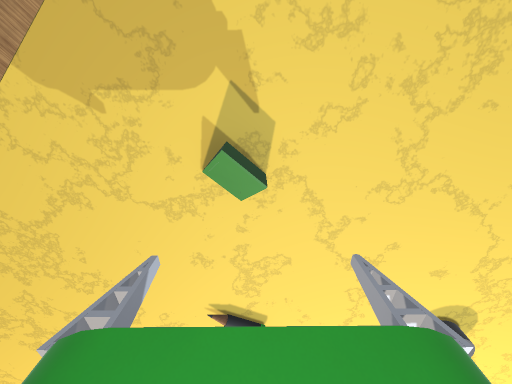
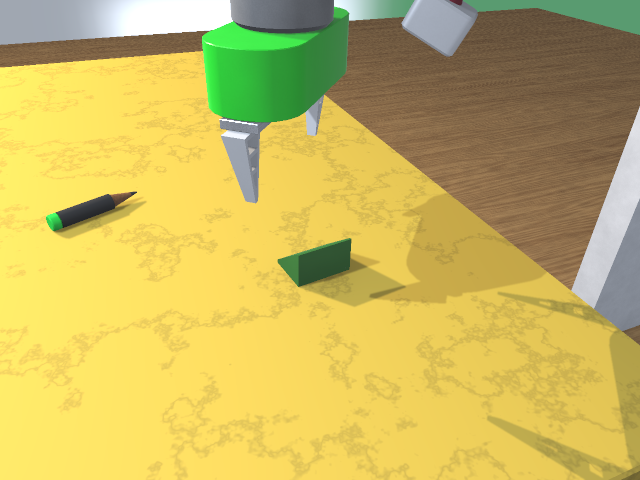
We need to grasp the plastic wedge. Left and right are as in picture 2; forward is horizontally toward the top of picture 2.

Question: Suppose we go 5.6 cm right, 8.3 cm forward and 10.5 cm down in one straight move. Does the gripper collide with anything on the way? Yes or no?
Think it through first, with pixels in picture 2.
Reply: Path of the gripper's tip: (285, 163) to (351, 226)
Height above the table: 10.1 cm to -0.4 cm
After 10.3 cm, a finger hits the plastic wedge at (318, 247).
Answer: Yes
